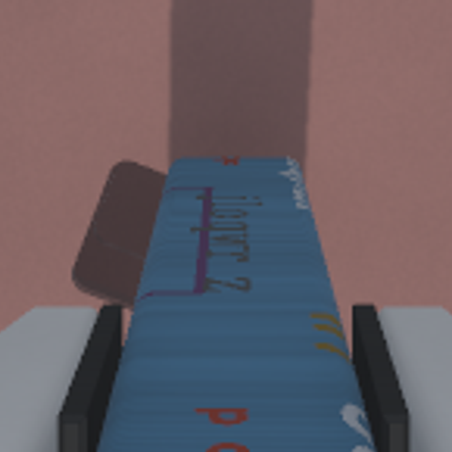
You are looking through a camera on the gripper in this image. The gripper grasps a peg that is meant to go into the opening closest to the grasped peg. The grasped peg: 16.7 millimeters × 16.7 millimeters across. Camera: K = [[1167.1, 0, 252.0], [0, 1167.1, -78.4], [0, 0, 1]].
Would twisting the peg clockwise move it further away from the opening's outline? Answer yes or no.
No
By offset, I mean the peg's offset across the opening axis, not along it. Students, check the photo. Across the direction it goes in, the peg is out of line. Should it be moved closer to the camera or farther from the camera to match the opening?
Farther
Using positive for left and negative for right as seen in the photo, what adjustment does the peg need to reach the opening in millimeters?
+9.2 mm
